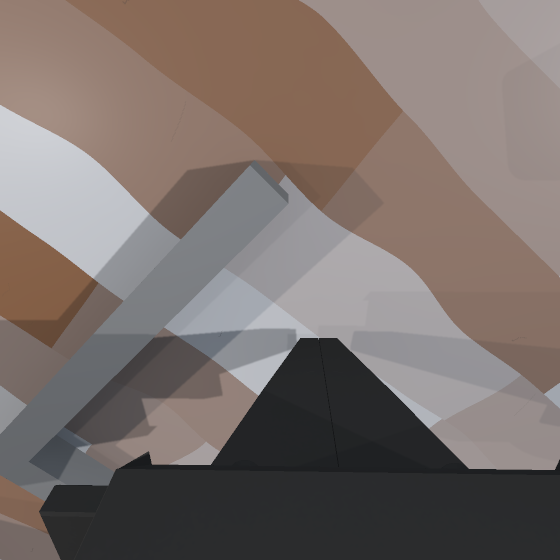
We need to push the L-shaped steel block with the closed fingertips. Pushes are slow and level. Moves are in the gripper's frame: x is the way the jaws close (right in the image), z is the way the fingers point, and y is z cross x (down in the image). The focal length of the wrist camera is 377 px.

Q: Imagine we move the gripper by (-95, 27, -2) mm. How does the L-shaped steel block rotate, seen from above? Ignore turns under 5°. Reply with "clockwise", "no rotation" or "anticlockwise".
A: no rotation
